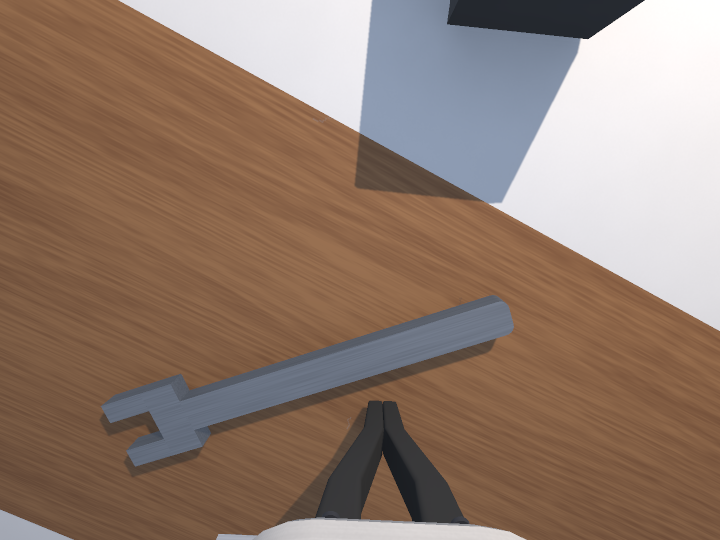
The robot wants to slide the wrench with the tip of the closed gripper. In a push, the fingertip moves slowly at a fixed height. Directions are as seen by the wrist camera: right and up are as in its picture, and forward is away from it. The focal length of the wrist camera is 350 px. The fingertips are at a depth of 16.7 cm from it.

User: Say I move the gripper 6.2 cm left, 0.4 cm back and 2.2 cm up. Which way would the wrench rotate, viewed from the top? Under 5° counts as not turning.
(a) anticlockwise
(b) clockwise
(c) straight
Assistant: c

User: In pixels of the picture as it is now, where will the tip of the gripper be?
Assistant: (250, 371)

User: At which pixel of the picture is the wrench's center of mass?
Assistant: (287, 380)

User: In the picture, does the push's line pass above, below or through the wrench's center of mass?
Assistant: Through it
